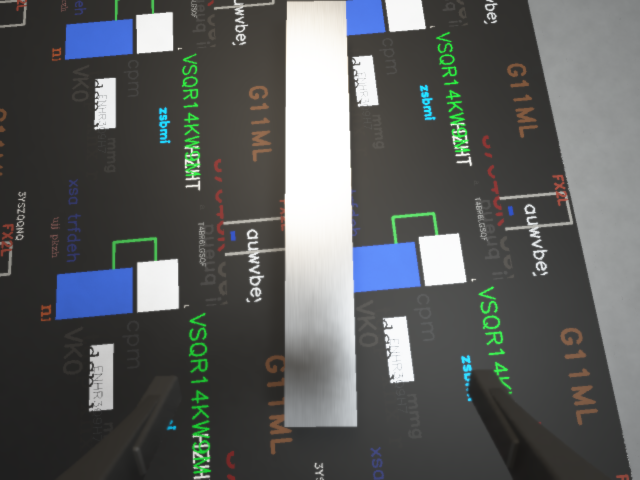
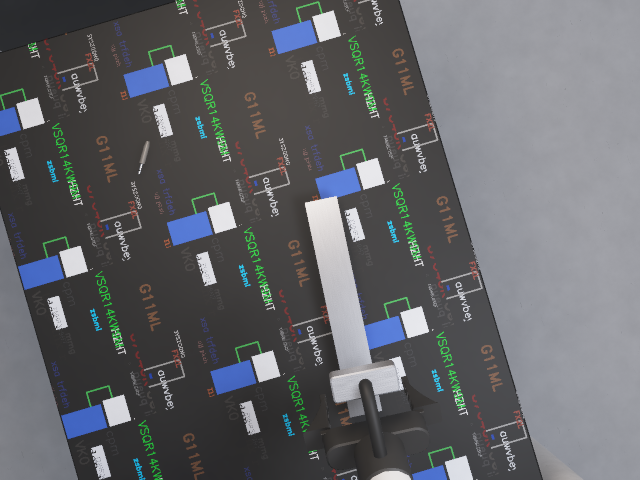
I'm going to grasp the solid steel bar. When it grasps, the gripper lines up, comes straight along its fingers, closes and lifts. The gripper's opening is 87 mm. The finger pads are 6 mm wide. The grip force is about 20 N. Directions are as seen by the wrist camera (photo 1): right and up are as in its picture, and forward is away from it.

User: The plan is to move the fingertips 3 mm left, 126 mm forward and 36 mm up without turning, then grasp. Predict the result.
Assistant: It swings in the fingers, since they grip too far from its center of mass.
